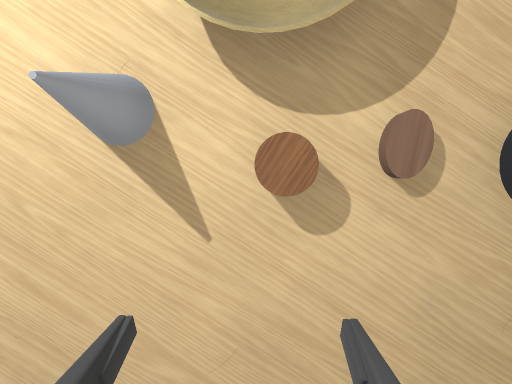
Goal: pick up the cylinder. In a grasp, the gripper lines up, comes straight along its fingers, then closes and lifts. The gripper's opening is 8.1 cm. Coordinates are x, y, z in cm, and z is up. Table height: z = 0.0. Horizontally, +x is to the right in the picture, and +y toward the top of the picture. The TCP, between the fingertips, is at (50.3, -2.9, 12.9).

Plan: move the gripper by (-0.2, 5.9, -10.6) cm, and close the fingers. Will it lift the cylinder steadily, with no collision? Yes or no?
No

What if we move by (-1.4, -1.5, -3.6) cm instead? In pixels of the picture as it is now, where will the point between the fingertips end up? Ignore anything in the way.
(217, 315)
